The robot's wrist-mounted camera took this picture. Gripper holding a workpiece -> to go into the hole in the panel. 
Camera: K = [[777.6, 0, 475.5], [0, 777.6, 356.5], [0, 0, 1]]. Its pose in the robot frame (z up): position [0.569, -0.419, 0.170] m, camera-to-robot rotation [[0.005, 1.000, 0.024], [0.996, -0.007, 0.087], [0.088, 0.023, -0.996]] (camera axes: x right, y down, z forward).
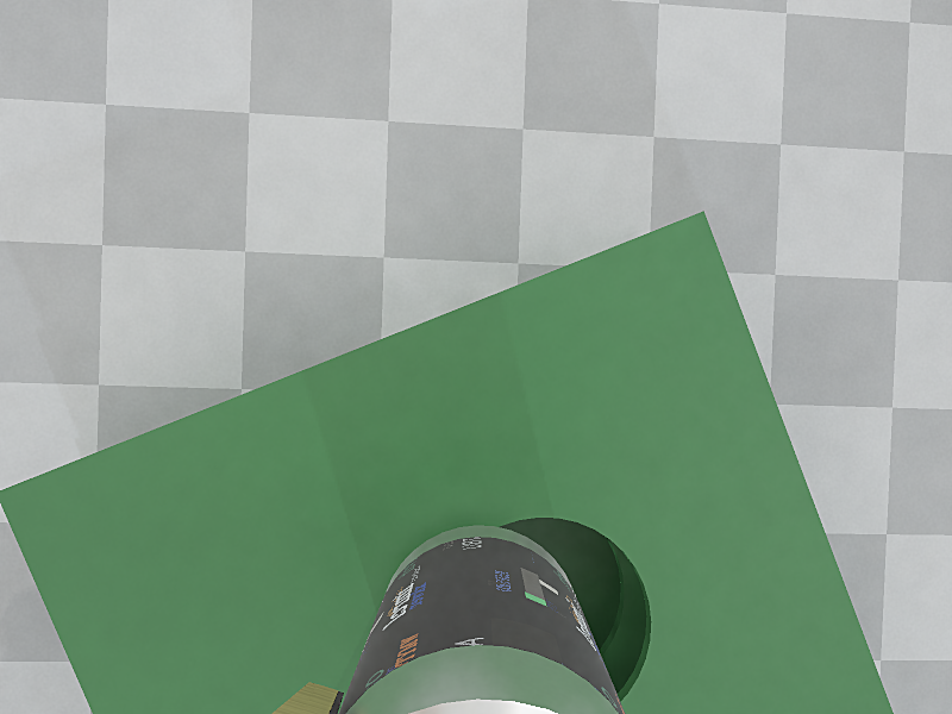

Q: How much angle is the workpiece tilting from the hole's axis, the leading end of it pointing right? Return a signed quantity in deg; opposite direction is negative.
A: 4
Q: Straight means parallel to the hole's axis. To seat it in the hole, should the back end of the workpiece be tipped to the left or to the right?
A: right
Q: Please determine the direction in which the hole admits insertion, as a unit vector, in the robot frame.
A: [0.00, 0.00, -1.00]
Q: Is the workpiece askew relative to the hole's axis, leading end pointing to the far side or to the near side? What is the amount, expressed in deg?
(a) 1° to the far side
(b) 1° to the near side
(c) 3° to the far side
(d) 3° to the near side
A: c
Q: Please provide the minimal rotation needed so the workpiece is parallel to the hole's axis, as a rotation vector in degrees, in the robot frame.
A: [-5, 1, 0]
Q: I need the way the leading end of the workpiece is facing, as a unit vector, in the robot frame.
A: [0.02, 0.09, -1.00]
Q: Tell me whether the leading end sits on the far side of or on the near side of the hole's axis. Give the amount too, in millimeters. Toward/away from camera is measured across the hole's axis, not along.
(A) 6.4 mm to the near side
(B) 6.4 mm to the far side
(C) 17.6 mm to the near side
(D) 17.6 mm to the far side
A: A
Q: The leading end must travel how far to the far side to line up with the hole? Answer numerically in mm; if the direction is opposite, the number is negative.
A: 6.4
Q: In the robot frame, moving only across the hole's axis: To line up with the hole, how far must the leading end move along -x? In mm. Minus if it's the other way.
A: -2.8
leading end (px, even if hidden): (479, 620)
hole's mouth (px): (541, 628)
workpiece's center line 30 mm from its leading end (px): (480, 696)
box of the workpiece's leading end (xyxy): [393, 534, 566, 707]
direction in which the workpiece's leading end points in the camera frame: [0.00, 0.00, 1.00]
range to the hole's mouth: 14.7 cm
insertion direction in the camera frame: [-0.09, -0.02, 1.00]
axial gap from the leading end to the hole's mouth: 2.6 mm
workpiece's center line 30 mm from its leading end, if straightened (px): (500, 701)
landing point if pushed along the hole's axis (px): (478, 615)
